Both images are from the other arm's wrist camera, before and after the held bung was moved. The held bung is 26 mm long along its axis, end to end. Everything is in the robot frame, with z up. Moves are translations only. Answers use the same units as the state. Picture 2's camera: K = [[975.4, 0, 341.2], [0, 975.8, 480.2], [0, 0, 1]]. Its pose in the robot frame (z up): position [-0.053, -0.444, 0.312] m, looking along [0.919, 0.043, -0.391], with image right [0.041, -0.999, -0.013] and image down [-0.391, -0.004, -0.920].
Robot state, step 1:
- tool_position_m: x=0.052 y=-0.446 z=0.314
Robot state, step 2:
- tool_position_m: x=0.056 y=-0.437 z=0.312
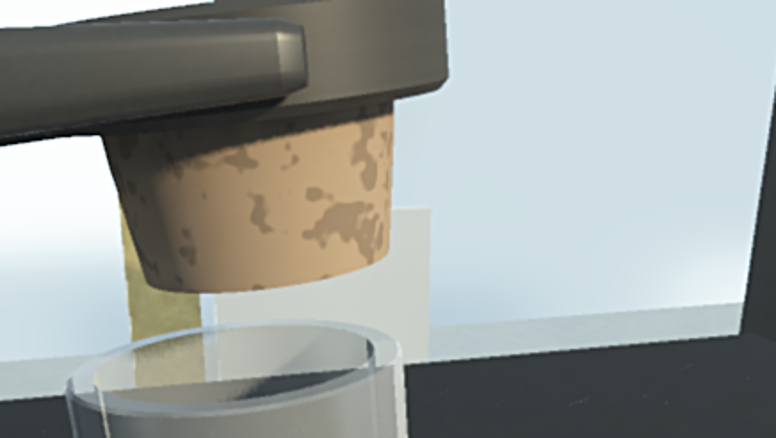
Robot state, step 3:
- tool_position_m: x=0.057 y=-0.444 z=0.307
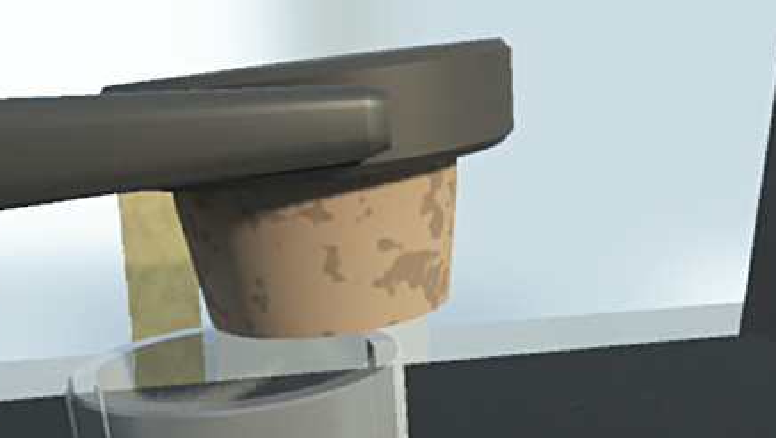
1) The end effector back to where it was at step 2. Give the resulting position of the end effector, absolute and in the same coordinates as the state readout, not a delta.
x=0.056 y=-0.437 z=0.312

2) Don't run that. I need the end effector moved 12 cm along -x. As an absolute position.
x=-0.063 y=-0.444 z=0.307
